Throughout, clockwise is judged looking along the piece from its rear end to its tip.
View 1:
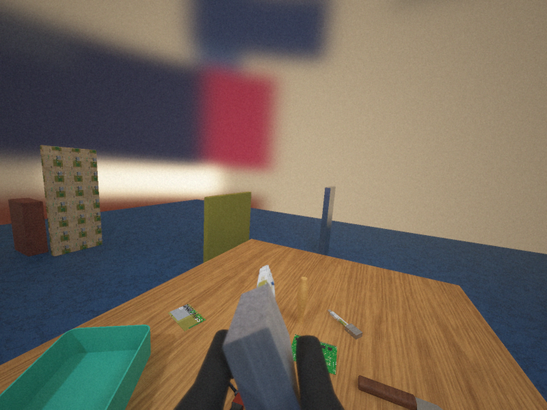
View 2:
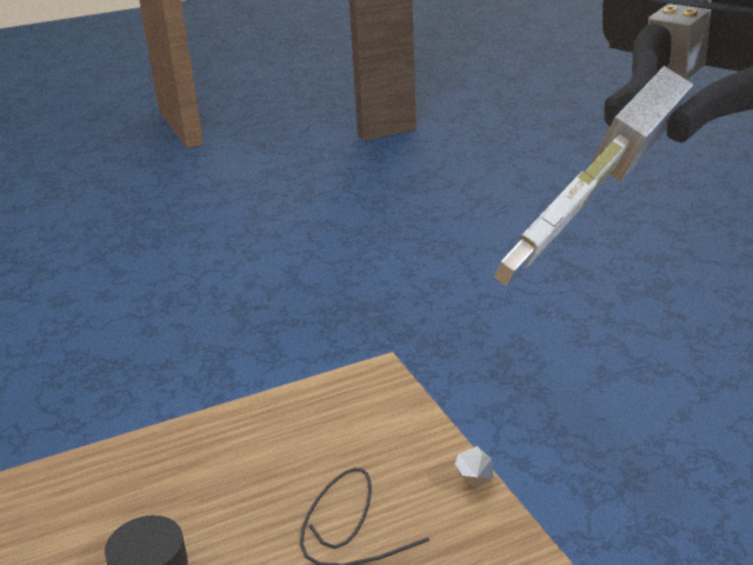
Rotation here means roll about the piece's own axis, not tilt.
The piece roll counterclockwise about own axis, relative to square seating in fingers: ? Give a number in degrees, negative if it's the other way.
25
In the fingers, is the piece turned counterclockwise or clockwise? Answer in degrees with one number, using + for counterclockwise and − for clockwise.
25
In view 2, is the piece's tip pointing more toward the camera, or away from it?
Toward
